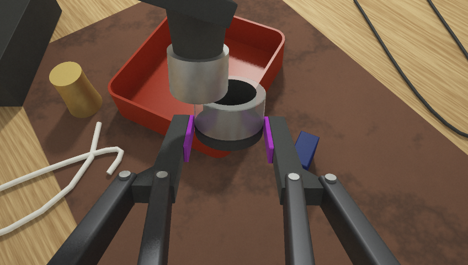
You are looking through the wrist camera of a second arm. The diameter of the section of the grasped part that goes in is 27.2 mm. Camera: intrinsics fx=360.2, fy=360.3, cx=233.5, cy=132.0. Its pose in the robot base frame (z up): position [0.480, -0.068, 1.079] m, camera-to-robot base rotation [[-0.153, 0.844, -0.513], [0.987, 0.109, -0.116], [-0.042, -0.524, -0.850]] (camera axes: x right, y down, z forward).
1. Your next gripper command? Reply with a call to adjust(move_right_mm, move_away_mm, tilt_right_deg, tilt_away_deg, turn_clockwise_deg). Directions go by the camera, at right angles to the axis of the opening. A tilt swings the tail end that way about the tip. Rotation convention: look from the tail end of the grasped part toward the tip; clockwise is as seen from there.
adjust(15.3, 20.2, -1, 0, 0)
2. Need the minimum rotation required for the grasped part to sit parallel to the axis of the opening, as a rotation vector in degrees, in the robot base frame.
[1, 0, 0]
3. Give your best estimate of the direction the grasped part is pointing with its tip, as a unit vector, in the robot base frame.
[0.40, -0.01, -0.91]
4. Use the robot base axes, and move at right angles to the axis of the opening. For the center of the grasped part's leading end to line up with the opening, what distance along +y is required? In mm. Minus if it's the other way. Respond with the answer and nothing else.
+10.8
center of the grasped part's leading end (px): x=198, y=90
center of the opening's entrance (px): x=229, y=91
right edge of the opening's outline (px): x=256, y=91
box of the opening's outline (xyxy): [202, 79, 256, 105]
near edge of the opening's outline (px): x=230, y=105
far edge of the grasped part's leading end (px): x=199, y=78
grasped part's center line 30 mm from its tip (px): x=197, y=27
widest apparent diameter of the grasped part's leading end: 55 px
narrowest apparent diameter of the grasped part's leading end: 26 px
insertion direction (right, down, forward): [-0.02, 0.82, 0.58]
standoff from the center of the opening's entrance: 11.6 mm
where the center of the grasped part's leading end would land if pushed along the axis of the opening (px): x=199, y=111
